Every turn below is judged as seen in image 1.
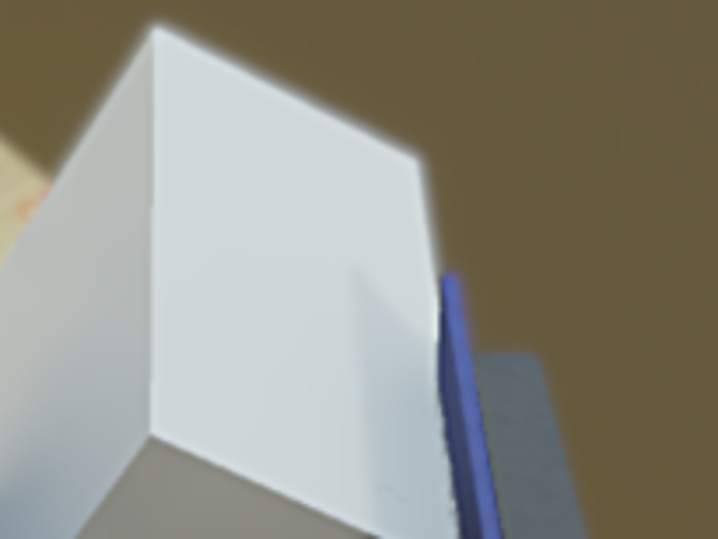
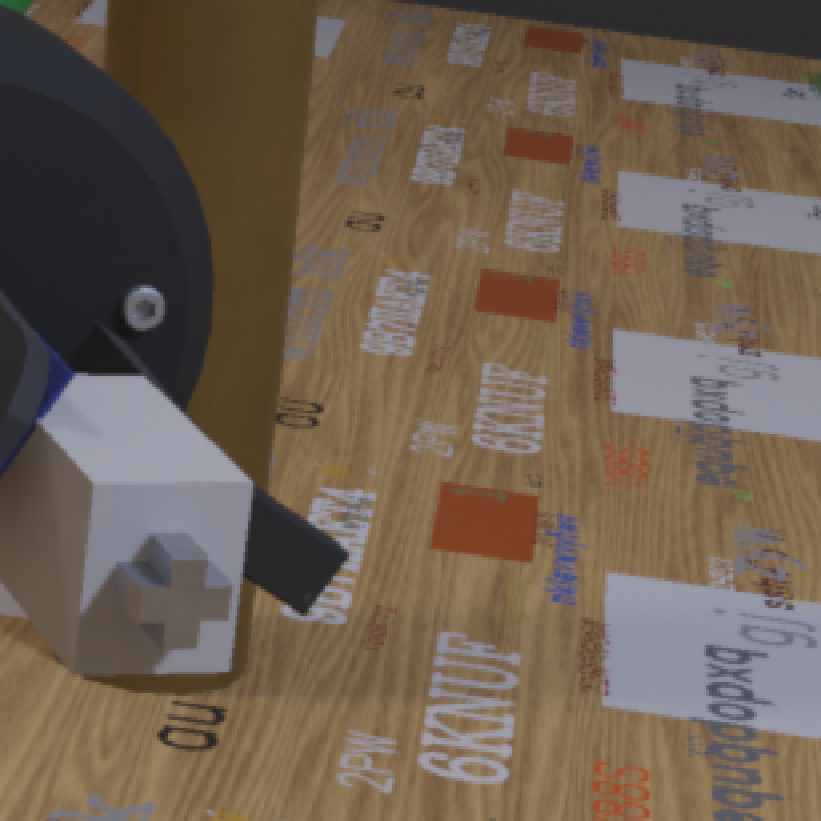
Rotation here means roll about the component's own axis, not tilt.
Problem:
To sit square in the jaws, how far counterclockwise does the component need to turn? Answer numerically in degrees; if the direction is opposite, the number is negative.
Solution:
31.6
